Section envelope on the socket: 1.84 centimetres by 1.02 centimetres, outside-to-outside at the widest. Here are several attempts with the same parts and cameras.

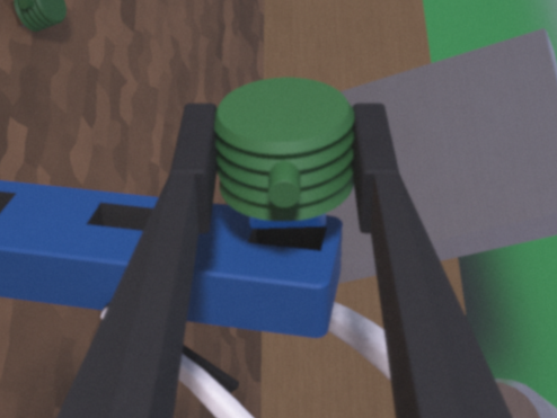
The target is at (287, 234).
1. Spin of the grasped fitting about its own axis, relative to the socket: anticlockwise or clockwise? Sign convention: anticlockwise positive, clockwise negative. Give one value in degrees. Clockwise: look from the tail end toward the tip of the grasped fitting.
+11
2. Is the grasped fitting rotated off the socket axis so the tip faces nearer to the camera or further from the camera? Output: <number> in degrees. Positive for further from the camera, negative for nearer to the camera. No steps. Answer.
+2
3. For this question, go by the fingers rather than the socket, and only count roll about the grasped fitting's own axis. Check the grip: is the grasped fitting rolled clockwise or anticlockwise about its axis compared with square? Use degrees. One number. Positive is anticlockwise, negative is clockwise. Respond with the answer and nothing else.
0
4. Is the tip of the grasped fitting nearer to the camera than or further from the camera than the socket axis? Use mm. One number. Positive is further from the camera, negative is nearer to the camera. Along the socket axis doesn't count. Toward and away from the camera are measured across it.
-1.7
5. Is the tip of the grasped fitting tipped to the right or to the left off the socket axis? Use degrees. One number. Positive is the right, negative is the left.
+2
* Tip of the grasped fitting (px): (288, 215)
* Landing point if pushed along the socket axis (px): (288, 238)

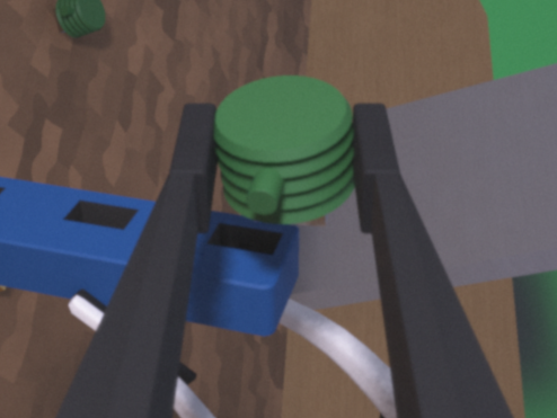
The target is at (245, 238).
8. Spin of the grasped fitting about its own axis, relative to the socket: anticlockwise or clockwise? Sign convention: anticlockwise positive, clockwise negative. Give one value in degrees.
+3
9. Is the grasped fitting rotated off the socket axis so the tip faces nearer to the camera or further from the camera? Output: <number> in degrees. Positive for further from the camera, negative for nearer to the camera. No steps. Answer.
+7
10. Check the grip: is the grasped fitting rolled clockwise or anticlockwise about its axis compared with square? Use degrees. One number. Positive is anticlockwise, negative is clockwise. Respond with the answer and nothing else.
-13
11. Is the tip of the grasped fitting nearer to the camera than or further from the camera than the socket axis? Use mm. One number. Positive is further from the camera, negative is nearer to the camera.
-12.1
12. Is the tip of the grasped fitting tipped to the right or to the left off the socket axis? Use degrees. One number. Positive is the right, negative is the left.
+6
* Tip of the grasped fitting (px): (293, 211)
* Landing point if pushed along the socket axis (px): (293, 265)

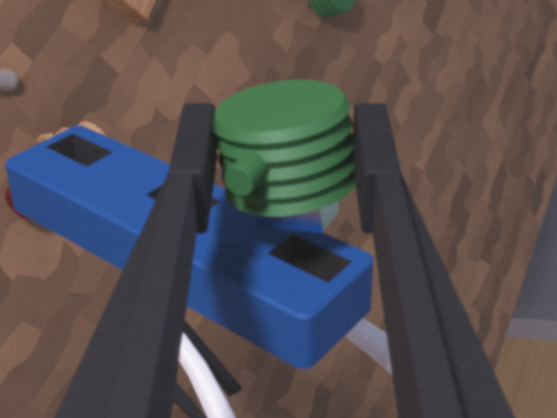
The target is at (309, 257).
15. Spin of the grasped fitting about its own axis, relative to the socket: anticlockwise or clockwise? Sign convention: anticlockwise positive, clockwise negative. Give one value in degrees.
+13
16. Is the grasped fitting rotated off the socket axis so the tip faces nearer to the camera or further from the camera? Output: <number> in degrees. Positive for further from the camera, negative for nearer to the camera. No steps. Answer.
-5
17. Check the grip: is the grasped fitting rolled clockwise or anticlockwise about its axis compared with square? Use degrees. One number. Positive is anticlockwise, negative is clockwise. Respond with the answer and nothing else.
-26
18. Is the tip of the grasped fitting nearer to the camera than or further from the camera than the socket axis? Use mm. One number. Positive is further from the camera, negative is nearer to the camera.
+4.1
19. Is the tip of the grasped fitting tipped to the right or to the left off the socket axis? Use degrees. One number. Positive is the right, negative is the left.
+8
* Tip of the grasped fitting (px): (297, 219)
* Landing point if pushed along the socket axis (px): (297, 246)

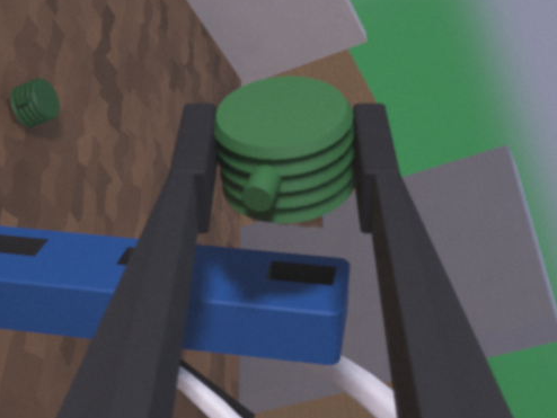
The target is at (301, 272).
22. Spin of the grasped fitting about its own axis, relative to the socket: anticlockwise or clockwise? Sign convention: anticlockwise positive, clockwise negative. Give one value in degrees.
-7
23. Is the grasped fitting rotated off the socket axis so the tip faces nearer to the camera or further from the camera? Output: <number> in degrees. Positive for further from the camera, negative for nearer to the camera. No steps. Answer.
+13
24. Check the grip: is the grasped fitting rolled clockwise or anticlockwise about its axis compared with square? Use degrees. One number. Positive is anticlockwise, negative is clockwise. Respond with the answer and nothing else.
-15
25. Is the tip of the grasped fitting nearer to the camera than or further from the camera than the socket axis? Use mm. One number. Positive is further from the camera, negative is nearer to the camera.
-16.7
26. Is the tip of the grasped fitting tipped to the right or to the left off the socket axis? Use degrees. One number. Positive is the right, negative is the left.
+6
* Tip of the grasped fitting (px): (292, 213)
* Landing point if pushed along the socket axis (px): (289, 306)

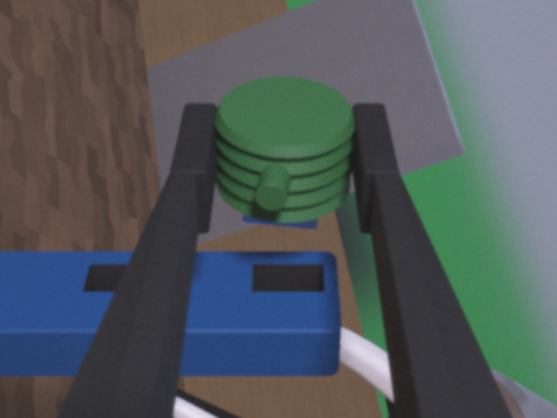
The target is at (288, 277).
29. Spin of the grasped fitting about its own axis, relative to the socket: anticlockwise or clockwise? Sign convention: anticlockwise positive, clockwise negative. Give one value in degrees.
-7
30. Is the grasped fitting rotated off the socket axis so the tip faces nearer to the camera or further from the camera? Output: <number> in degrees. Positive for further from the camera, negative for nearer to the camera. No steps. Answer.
0
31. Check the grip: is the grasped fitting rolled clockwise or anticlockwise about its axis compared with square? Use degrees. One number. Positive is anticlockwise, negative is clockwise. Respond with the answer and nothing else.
-7
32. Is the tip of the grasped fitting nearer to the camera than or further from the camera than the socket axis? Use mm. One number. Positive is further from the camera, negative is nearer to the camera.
+2.9
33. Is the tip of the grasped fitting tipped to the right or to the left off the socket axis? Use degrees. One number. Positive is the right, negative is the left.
-1
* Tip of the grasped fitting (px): (282, 213)
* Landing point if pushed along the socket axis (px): (282, 269)

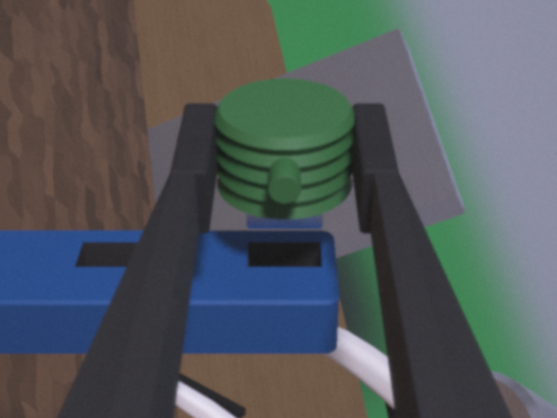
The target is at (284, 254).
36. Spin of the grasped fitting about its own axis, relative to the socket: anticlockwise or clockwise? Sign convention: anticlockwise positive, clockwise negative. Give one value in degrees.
0
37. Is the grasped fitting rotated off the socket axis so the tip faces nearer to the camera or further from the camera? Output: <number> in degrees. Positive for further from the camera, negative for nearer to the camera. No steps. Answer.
0
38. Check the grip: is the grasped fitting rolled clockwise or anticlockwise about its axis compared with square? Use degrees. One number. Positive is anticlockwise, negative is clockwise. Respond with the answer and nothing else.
0
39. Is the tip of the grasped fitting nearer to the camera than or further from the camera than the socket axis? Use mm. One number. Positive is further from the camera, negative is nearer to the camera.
0.0
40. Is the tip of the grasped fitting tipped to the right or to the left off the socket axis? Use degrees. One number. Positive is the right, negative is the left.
0
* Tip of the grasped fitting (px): (284, 217)
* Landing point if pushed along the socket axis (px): (284, 254)

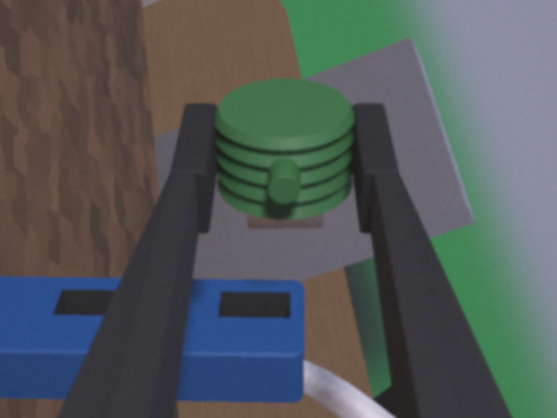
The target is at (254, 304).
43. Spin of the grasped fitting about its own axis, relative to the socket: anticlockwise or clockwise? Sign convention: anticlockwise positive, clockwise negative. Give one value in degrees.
+1
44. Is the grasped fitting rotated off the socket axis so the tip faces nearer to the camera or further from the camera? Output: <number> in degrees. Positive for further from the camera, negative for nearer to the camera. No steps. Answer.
0
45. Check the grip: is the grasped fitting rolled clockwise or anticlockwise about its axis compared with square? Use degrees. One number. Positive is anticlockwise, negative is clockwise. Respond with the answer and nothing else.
0
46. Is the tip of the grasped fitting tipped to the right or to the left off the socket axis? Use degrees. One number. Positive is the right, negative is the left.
+1
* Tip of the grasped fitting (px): (285, 217)
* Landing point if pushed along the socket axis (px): (285, 304)

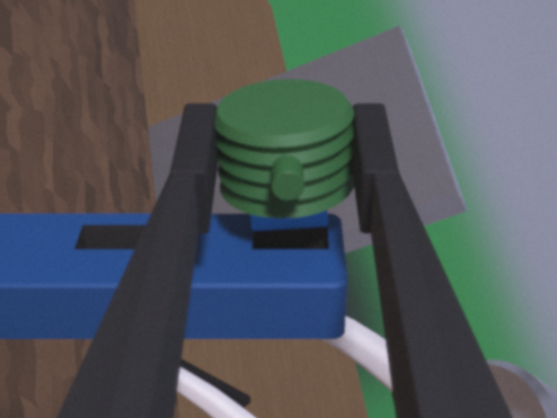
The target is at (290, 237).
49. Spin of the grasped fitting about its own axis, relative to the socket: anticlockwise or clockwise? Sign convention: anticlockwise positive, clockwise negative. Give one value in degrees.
+2
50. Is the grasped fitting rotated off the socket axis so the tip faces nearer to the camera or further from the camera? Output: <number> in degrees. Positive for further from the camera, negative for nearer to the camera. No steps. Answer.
-2
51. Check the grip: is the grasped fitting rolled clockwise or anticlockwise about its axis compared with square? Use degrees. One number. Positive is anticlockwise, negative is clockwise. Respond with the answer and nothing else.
+2
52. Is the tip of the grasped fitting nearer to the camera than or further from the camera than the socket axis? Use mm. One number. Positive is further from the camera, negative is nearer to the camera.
+2.7
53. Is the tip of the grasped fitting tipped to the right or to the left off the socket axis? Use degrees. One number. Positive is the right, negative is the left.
+3
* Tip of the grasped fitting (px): (289, 218)
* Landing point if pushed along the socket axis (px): (289, 230)
